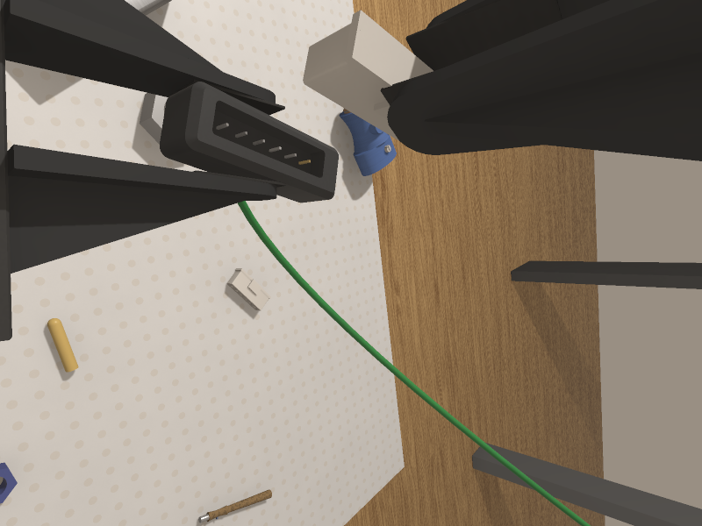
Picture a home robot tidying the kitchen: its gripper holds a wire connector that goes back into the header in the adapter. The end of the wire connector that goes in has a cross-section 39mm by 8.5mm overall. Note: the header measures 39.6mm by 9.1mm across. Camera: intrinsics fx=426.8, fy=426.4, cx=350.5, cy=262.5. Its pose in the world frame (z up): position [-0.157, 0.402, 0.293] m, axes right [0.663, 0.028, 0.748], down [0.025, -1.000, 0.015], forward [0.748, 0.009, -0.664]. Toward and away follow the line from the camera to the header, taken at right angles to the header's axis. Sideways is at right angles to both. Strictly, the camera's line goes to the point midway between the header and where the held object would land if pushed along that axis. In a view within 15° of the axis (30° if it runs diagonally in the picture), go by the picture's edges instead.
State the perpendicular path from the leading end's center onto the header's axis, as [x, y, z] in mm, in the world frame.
[0.0, -2.8, 0.0]

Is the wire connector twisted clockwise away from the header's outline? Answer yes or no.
Yes

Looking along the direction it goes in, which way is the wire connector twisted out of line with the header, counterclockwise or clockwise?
It's twisted 3° clockwise out of line.

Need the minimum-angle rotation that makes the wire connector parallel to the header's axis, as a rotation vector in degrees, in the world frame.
[-1, 6, 0]

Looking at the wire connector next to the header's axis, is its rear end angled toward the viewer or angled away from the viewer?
Toward

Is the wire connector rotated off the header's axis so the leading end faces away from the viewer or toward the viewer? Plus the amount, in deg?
Away, 6 degrees

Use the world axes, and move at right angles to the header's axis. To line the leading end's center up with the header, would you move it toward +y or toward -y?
-y

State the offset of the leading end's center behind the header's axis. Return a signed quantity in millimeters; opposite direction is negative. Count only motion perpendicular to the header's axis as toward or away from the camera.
+1.2

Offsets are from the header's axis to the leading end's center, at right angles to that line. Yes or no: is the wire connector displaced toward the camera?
No

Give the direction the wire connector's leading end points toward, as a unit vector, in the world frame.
[0.10, 0.02, -0.99]

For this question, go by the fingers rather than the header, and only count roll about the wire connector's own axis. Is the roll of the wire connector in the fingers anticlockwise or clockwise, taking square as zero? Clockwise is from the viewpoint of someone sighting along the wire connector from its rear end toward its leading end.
Anticlockwise
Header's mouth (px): (275, 143)
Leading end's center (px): (371, 106)
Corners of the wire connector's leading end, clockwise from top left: (308, 44), (424, 123), (419, 153), (301, 83)
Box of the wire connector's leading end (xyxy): [301, 44, 424, 153]
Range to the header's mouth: 13.0 cm
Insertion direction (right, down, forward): [-0.75, -0.01, 0.66]
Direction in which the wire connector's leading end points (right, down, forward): [-0.67, -0.04, 0.74]
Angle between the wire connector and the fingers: 6 degrees
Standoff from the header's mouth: 35.2 mm
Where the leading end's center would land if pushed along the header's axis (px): (276, 134)
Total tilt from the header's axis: 6 degrees
